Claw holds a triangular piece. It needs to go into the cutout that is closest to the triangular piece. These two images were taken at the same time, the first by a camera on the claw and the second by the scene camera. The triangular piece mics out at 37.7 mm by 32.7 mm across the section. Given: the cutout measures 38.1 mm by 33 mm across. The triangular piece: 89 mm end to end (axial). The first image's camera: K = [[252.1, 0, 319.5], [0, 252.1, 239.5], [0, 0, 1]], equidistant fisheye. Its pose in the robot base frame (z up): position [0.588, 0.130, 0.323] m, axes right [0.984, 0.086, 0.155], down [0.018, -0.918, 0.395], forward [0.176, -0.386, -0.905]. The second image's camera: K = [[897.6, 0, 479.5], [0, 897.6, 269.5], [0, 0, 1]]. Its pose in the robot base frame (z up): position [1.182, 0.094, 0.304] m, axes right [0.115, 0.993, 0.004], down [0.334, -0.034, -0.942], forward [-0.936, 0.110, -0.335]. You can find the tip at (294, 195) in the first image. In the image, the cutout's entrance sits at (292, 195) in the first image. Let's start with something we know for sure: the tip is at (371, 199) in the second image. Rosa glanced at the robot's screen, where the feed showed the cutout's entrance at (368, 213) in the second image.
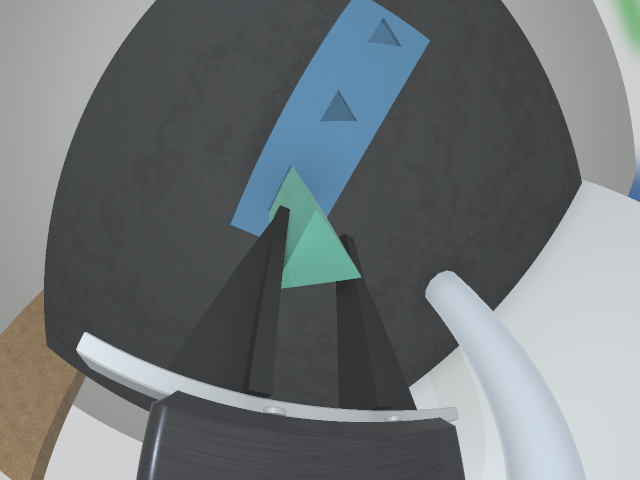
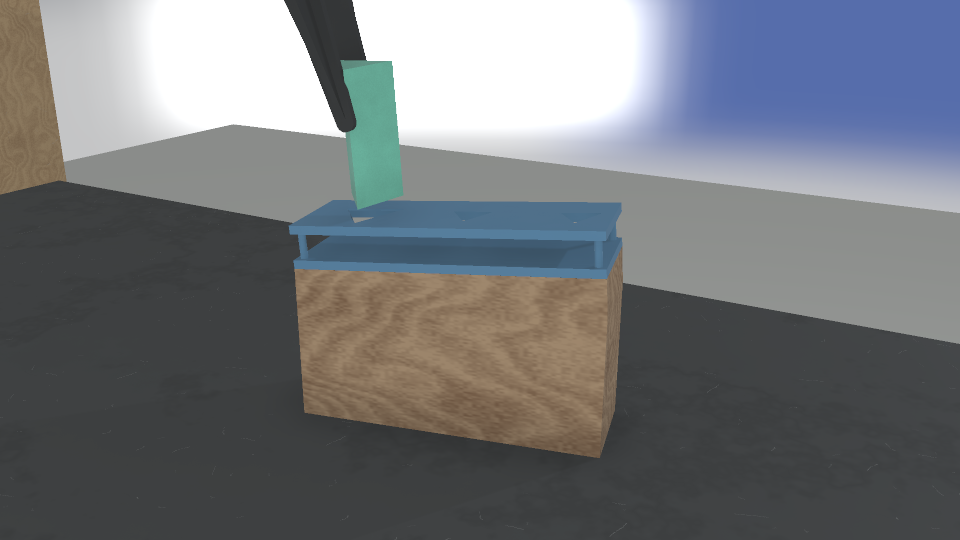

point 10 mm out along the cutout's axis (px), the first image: (293, 199)
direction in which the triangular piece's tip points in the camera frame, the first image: [-0.20, -0.45, 0.87]
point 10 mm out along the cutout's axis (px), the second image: (366, 198)
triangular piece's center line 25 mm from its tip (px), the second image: (367, 162)
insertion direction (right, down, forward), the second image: [0.06, 0.95, 0.32]
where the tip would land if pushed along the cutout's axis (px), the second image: (372, 213)
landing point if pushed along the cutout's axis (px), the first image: (293, 191)
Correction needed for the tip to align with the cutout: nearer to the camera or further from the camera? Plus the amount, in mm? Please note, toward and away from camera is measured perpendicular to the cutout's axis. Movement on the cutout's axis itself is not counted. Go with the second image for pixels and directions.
further, 0.7 mm
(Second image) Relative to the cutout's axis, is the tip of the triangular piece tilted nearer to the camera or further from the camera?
further
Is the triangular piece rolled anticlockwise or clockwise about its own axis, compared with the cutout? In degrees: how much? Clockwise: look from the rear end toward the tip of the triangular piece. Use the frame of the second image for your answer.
0°
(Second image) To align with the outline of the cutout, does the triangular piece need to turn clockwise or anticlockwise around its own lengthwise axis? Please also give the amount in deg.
0°
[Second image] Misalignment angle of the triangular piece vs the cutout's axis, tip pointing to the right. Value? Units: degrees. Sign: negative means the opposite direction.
0
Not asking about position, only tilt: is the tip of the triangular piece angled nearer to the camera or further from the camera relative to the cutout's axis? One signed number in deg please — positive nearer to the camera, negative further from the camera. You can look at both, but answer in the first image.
0
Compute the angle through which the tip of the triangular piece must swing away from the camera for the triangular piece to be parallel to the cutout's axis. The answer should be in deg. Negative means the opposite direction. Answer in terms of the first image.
0
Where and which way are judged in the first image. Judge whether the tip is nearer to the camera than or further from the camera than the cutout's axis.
nearer
